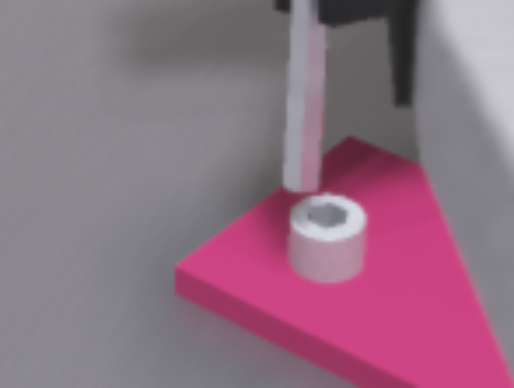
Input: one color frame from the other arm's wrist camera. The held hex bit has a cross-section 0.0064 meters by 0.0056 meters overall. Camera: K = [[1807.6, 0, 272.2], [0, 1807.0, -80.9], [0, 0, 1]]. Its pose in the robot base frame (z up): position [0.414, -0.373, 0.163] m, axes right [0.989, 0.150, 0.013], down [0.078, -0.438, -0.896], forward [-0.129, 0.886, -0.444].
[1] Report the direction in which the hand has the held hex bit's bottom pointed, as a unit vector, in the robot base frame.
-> [-0.01, -0.15, -0.99]

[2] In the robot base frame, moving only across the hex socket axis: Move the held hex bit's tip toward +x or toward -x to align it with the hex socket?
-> +x

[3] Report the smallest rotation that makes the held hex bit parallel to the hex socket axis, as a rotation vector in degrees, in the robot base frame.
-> [9, 0, 0]

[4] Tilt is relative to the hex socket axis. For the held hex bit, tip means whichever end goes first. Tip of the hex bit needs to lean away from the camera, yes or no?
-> Yes

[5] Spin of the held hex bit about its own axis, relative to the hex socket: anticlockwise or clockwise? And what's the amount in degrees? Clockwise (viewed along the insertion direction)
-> Unclear from this view: somewhere between 24° clockwise and 11° anticlockwise. A closer look or another angle would help.

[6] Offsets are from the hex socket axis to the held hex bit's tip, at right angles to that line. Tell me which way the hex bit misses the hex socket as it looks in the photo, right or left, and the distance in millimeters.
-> Left, 4.4 millimeters

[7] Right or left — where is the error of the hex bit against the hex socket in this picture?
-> Left
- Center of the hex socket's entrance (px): (327, 215)
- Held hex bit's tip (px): (301, 185)
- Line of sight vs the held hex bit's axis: 64°
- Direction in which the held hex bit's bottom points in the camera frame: [-0.04, 0.95, 0.30]
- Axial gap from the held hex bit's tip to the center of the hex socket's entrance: 6.1 mm
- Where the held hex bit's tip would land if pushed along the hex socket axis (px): (300, 217)
